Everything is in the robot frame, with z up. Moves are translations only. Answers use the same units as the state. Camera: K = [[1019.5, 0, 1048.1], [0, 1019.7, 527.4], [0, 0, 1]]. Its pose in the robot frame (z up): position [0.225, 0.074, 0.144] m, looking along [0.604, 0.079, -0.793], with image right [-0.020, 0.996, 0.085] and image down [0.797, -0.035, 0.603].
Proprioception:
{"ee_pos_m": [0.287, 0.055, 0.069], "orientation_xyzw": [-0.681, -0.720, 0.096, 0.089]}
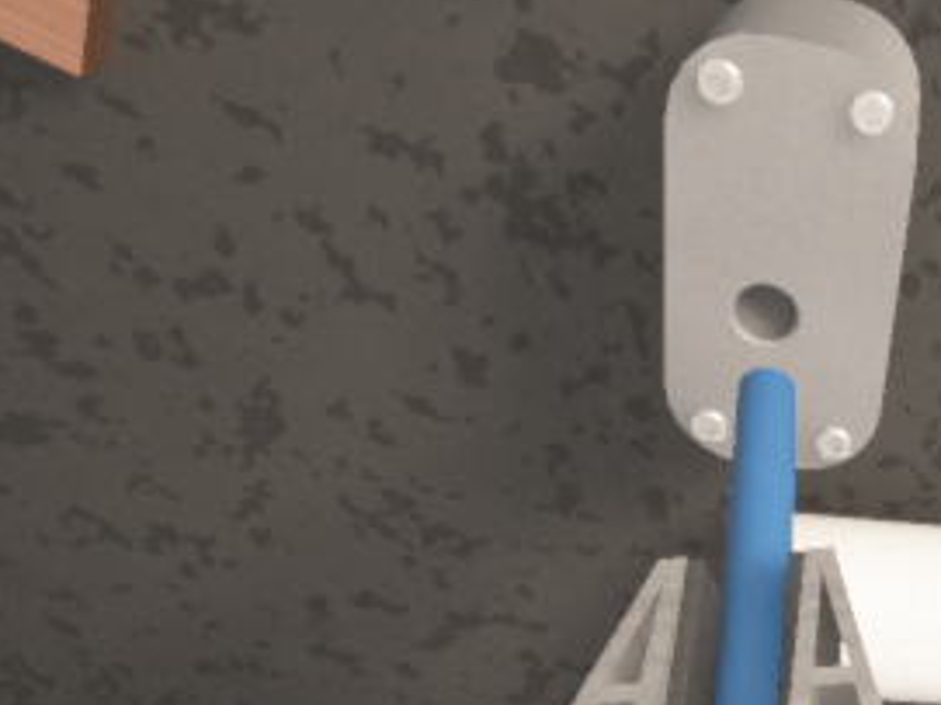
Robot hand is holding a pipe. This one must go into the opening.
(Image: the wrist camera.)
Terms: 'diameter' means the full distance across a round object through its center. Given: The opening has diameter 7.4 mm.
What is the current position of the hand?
[0.287, 0.055, 0.069]
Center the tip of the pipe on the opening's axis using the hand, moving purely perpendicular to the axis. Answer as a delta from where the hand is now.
[-0.004, -0.001, 0.000]
